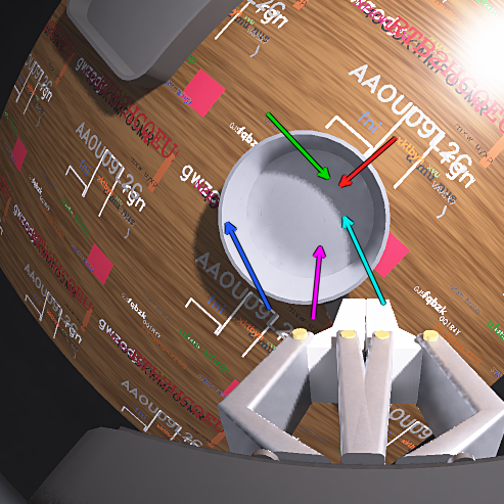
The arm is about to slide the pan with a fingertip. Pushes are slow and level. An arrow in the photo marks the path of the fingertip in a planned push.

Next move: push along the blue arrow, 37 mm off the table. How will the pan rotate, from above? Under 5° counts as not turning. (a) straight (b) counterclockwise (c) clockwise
c
